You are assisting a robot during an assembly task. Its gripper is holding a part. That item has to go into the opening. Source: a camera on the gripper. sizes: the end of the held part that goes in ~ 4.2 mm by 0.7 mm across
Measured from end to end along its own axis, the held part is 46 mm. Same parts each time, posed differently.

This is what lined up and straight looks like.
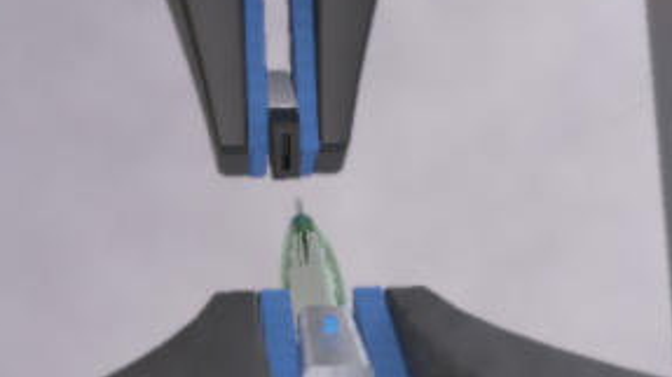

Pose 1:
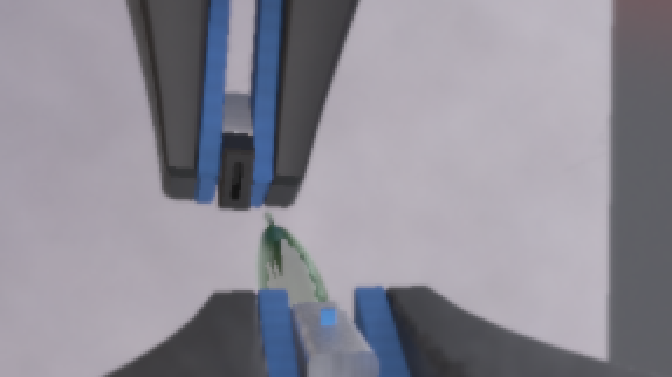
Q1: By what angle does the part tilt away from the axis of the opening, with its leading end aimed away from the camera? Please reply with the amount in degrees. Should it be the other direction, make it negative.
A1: 2
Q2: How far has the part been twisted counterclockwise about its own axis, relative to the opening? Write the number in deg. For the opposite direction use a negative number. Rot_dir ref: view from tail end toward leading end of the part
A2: 6
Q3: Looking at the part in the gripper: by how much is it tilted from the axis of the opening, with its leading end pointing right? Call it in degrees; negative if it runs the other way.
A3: -4

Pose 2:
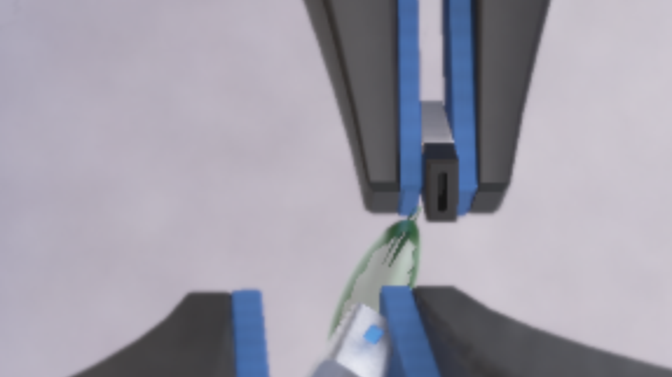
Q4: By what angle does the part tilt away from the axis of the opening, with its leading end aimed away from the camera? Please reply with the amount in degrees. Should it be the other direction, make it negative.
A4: 3
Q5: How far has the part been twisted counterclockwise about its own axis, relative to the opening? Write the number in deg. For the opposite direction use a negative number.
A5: -31
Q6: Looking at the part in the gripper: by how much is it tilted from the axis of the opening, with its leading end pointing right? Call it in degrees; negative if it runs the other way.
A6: 11

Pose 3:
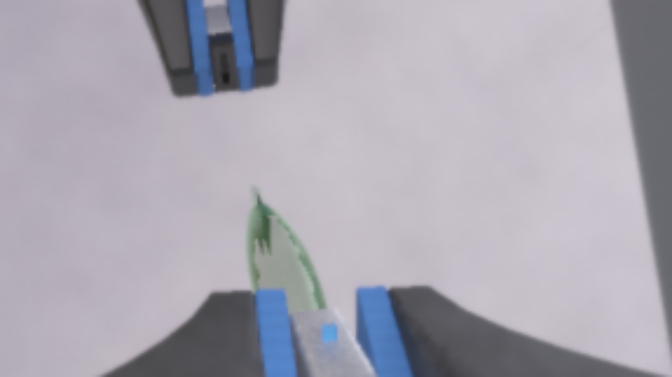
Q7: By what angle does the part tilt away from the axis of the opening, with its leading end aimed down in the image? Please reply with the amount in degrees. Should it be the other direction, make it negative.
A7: -2
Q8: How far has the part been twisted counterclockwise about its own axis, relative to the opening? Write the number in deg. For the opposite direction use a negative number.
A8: -5
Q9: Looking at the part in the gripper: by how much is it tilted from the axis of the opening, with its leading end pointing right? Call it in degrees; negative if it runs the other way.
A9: -4

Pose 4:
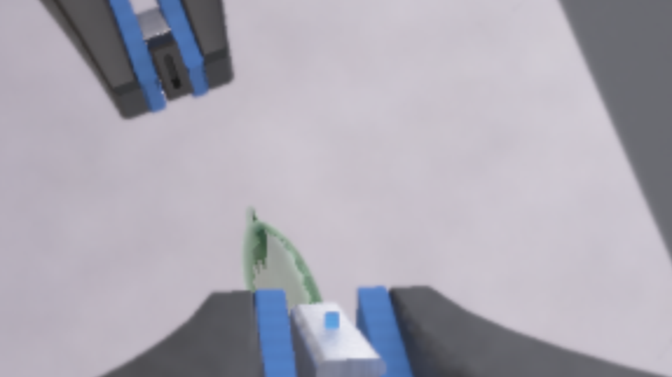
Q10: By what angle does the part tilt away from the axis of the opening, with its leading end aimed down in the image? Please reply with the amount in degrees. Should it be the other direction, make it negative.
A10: -1
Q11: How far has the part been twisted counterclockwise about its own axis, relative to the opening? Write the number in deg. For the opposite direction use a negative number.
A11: -20
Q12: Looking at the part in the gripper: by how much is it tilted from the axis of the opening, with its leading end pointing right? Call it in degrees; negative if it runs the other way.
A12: 0

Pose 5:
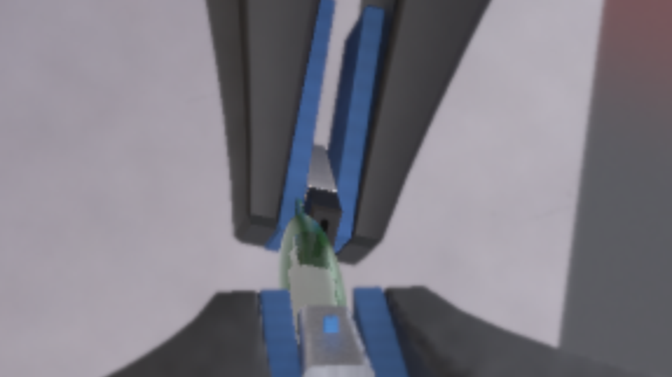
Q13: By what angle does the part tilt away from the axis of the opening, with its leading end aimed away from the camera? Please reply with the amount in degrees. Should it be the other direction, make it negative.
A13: 0
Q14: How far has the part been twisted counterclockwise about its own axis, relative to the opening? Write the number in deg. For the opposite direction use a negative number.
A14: 14
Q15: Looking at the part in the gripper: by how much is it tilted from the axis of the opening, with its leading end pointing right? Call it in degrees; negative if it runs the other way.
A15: 0

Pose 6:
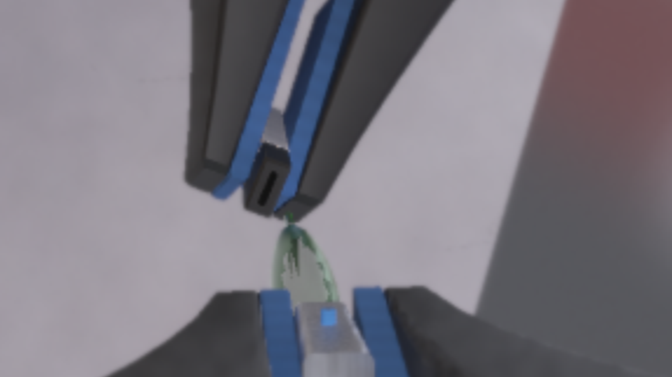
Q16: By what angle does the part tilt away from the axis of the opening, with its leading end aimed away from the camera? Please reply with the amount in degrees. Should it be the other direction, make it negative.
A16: 3
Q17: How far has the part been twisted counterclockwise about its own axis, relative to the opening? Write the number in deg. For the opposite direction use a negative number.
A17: 23
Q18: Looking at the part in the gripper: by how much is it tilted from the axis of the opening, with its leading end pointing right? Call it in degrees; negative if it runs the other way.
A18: -2

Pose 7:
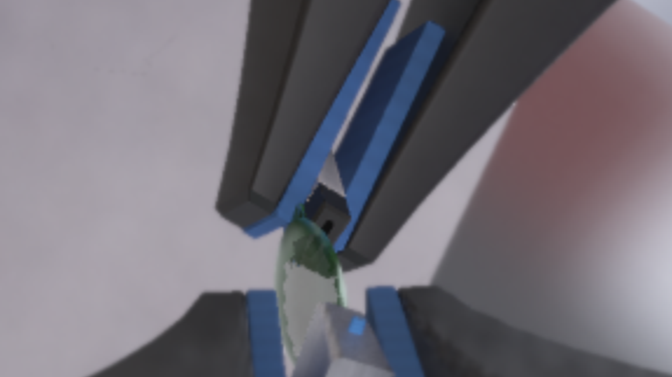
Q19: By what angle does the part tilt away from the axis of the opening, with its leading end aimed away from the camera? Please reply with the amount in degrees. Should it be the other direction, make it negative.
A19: 1
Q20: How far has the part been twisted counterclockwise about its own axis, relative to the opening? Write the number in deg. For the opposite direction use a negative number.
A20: 14
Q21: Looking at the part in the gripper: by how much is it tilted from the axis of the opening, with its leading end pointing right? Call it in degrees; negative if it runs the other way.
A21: -1
